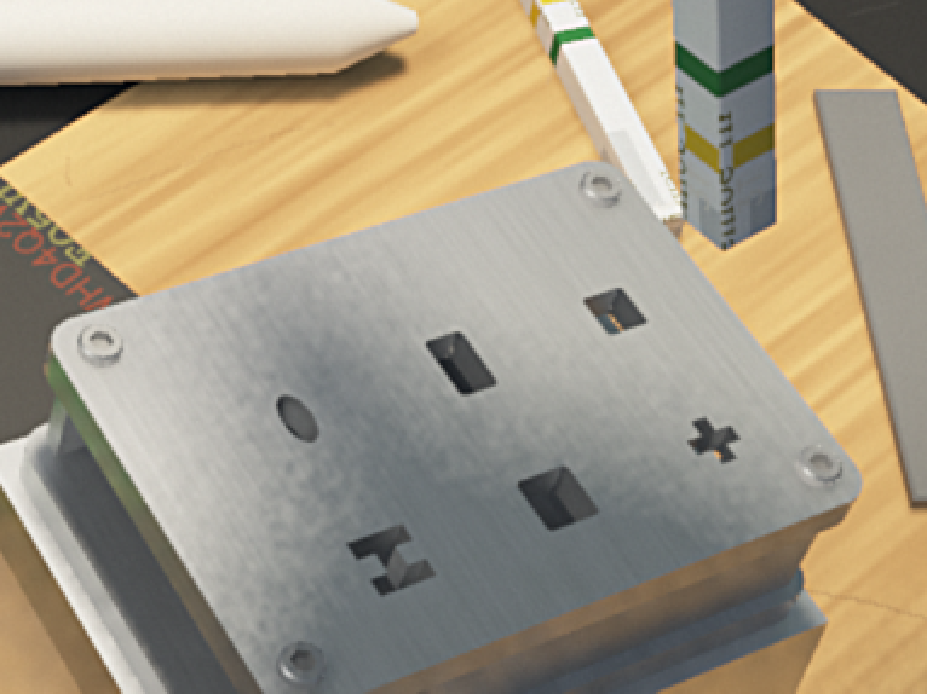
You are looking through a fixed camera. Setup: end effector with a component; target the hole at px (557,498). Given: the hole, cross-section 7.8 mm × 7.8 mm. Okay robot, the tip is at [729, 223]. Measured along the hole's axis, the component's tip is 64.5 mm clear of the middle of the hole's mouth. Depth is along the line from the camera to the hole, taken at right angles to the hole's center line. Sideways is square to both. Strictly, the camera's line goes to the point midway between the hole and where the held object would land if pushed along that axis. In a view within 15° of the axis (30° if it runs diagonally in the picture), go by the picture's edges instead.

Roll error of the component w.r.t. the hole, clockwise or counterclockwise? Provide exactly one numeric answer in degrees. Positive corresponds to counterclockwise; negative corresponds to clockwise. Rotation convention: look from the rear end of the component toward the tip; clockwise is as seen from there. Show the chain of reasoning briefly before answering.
Across its tip, its midline runs from [705, 235] to [752, 210]
Matched to the hole, that would run from [704, 235] to [753, 210]
So it's rolled about 1° counterclockwise
Answer: 1

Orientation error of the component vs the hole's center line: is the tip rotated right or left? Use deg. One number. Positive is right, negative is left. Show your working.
Tip at [729, 223]
20 mm back along its center line: [724, 70]
If it were straight, that would be at [794, 88]
The difference has a component of 70.7 px left
At about 10.38 px/mm, that's 70.7 / 10.38 = 6.8 mm
Its rear end leans asin(6.8 / 20) = 20° that way, so its tip points right
Answer: 20

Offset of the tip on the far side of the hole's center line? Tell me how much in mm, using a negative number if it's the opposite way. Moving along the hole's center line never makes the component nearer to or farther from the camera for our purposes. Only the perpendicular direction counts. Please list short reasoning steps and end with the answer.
Tip at [729, 223], hole at [557, 498]
Gap along the axis ≈ 64.5 mm
Pushed straight in, it lands at [554, 581]
Its miss has a component of 76.1 px towards the camera
Scale that way ≈ 6.46 px/mm
Offset = 76.1 / 6.46 = 11.8 mm
Answer: -11.8
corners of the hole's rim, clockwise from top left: [514, 482], [565, 464], [601, 513], [549, 532]
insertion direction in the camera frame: [-0.19, 0.68, 0.71]
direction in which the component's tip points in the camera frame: [0.14, 0.77, 0.62]
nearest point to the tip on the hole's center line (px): [727, 137]
